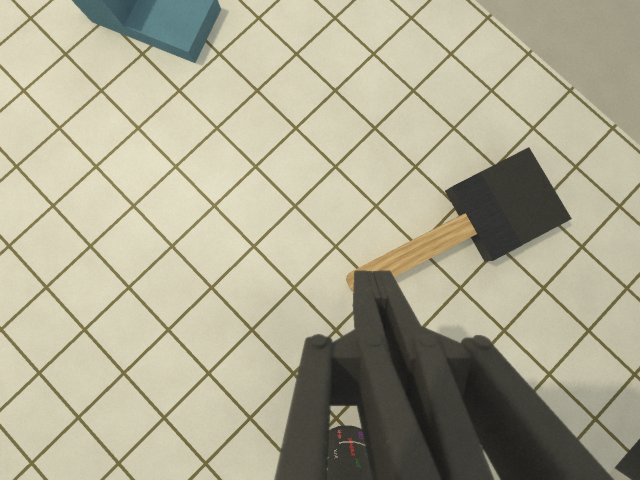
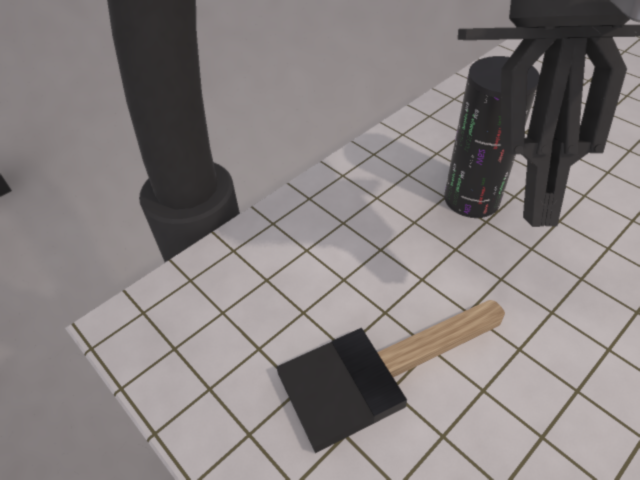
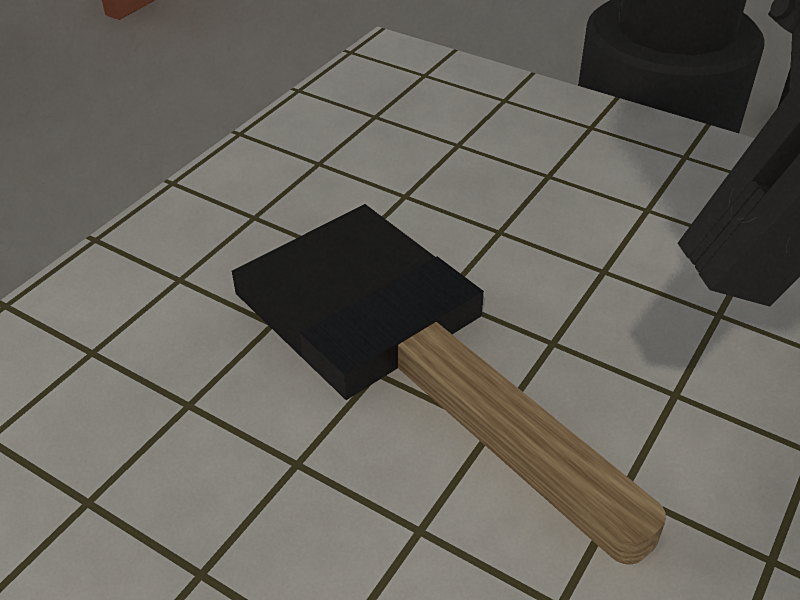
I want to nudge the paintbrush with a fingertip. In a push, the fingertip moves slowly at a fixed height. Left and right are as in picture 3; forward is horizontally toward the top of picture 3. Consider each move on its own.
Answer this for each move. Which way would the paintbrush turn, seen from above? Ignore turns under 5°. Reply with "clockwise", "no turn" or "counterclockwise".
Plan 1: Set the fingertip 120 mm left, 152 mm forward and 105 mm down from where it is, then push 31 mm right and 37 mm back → no turn
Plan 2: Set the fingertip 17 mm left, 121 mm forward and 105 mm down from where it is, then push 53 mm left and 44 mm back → clockwise
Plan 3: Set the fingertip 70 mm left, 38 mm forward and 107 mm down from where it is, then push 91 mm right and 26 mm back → counterclockwise
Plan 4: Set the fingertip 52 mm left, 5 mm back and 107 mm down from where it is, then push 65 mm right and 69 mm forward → counterclockwise
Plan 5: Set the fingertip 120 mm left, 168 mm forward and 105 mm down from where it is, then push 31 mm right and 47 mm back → no turn
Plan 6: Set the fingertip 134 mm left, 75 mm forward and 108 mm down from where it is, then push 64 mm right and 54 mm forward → clockwise
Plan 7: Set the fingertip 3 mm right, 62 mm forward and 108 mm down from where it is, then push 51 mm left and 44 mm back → clockwise
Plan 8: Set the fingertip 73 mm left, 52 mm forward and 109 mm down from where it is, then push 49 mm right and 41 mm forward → counterclockwise
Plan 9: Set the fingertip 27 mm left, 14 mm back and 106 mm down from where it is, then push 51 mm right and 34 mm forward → counterclockwise
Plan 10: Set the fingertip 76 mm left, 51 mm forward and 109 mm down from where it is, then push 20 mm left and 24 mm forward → clockwise
